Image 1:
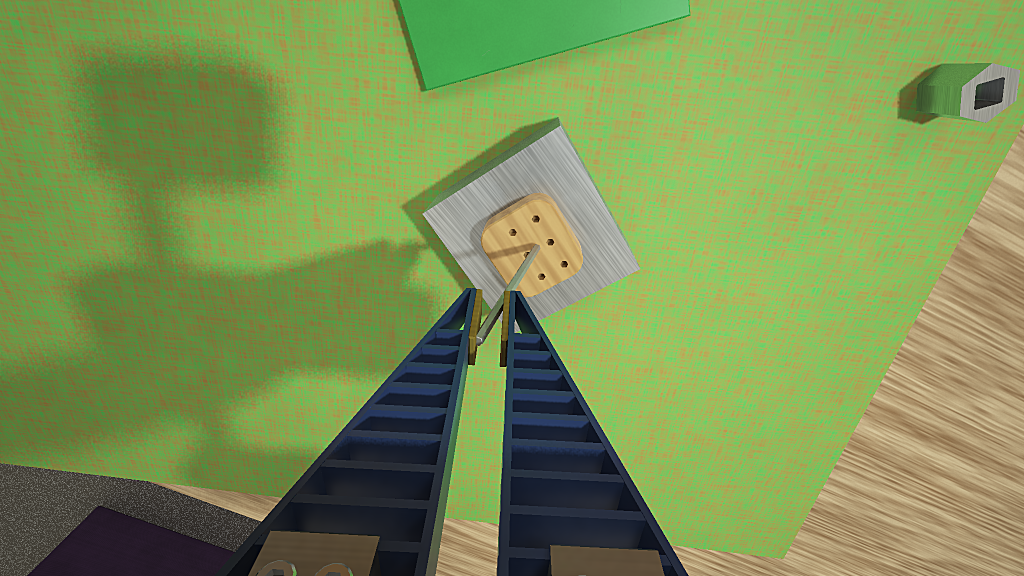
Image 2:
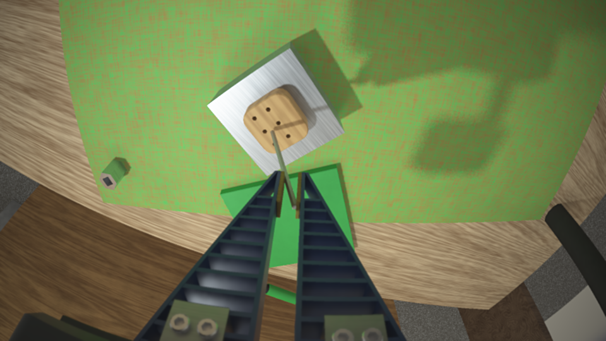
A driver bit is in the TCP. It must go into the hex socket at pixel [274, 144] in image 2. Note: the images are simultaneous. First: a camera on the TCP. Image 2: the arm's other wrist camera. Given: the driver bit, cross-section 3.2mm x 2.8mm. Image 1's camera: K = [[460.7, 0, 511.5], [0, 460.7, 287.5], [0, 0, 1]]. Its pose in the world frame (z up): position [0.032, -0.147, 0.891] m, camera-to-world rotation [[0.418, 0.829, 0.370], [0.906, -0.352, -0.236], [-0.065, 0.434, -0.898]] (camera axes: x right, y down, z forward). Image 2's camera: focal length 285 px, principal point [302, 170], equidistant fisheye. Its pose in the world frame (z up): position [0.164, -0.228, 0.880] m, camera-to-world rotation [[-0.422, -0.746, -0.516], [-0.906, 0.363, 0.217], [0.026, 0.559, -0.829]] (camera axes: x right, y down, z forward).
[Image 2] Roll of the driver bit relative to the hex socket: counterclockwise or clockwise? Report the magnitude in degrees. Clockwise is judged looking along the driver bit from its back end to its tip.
Unclear from this view: probably between 31° clockwise and 1° counterclockwise. I'd look again from closer, or from another side.

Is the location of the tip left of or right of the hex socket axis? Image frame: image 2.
left

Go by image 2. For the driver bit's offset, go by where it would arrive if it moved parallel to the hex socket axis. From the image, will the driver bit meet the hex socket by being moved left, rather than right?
No

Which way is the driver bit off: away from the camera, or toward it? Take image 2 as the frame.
toward
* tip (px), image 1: [537, 247]
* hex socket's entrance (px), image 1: [535, 219]
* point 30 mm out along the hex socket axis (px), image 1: [534, 244]
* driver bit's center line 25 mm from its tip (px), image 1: [522, 269]
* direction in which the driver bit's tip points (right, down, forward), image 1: [0.26, -0.41, 0.87]
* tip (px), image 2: [272, 131]
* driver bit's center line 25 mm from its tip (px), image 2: [277, 150]
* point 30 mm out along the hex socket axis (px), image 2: [271, 167]
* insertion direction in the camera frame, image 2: [-0.03, -0.56, 0.83]
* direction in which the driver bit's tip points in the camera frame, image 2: [-0.22, -0.55, 0.80]
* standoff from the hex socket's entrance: 3 mm
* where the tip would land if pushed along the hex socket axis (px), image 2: [272, 129]
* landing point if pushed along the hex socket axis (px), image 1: [537, 244]

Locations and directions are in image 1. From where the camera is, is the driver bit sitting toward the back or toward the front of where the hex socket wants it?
back

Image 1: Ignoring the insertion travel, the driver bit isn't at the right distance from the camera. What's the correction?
Bring it closer to the camera.
